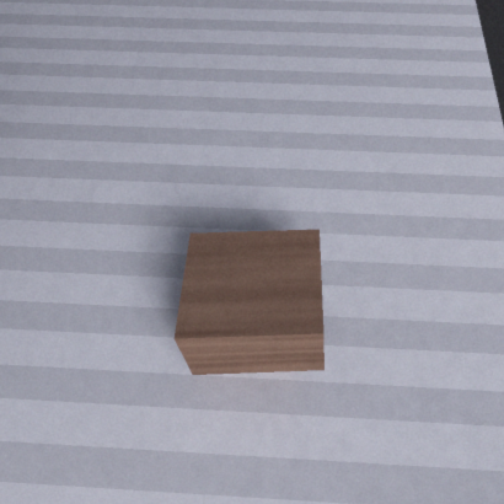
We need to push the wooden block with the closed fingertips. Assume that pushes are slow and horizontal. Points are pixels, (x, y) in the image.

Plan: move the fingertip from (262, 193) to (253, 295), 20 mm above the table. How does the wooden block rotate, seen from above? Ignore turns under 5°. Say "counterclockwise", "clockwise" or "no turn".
no turn
